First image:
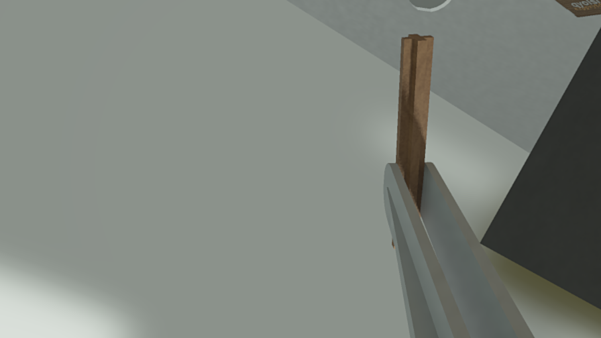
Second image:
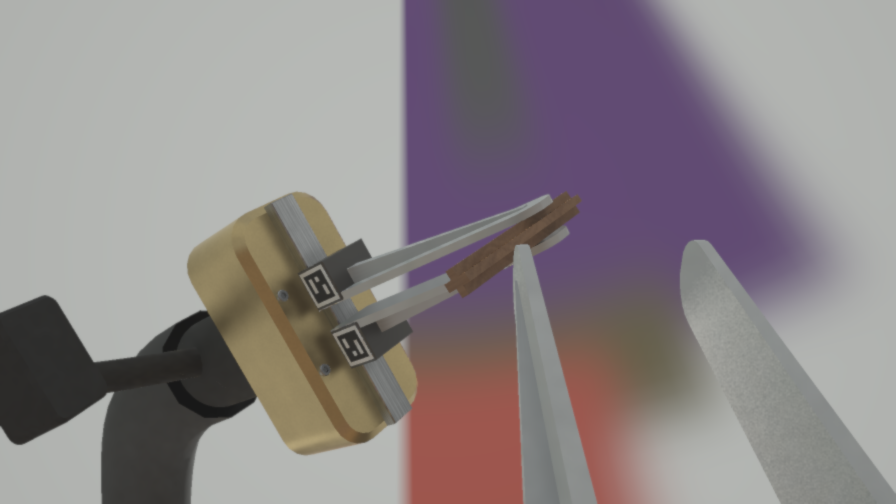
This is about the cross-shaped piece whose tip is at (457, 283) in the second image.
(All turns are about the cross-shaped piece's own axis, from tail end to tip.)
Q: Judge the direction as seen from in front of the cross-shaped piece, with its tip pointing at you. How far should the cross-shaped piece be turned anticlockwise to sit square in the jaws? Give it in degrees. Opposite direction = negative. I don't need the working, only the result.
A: -6.4
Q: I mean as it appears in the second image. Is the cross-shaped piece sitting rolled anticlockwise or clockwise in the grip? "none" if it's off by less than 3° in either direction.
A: anticlockwise
